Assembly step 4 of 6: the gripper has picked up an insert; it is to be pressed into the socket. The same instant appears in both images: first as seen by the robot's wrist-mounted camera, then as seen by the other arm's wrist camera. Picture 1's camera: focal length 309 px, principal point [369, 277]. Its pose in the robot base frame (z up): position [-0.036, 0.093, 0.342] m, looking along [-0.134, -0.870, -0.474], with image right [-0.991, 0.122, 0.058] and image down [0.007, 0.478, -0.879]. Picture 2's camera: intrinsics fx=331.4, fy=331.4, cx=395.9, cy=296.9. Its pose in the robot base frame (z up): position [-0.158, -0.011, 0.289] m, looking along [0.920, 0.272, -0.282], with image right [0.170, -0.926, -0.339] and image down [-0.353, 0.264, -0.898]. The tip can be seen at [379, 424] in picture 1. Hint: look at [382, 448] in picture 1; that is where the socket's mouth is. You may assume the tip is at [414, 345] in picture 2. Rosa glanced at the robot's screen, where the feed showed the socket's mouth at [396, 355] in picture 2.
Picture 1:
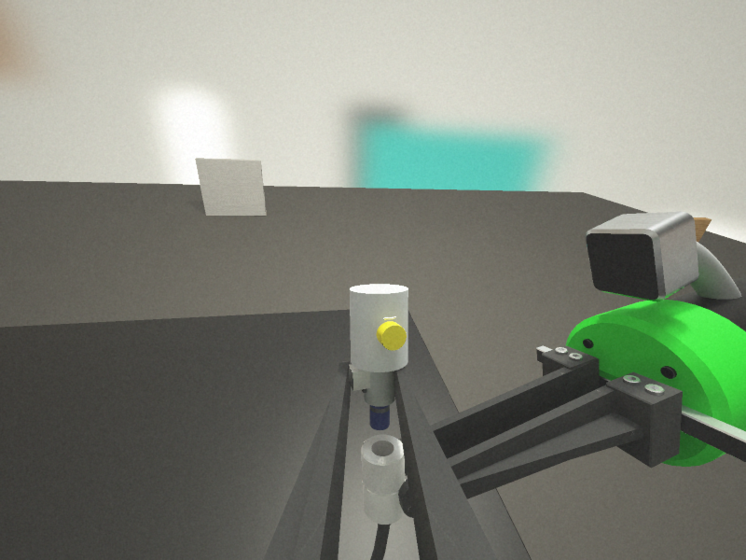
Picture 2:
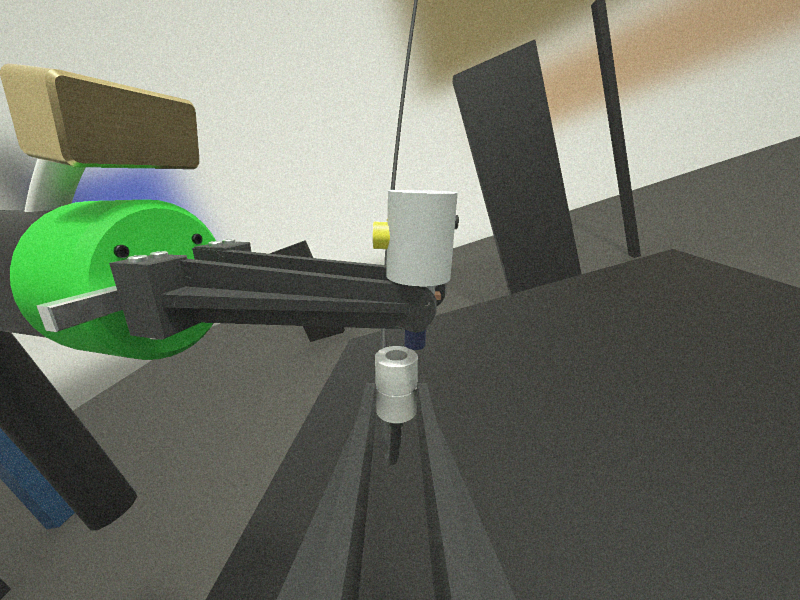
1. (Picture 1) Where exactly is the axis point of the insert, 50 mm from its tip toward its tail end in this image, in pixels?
[378, 293]

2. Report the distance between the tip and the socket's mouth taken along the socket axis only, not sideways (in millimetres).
4.6 mm

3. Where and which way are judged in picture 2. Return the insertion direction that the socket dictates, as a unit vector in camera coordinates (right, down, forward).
[0.00, 0.95, 0.31]

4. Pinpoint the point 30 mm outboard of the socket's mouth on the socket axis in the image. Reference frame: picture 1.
[380, 369]

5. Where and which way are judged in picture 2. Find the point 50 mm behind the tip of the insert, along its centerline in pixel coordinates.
[422, 197]

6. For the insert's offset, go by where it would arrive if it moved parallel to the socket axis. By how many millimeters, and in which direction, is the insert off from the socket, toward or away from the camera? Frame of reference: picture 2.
1.1 mm toward the camera

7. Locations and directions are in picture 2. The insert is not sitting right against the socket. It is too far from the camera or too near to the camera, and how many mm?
Too near to the camera, by 1.1 mm.

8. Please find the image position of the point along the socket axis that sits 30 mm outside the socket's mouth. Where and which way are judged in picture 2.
[396, 274]

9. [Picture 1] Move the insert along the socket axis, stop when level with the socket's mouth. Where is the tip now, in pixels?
[380, 435]

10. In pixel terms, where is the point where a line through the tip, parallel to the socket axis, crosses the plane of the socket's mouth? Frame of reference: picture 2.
[414, 356]

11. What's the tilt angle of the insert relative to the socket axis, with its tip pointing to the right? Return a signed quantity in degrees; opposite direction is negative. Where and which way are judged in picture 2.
-2

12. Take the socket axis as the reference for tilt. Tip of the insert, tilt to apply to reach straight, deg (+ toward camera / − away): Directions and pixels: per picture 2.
2°

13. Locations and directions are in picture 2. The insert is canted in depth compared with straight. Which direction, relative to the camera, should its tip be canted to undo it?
Toward the camera
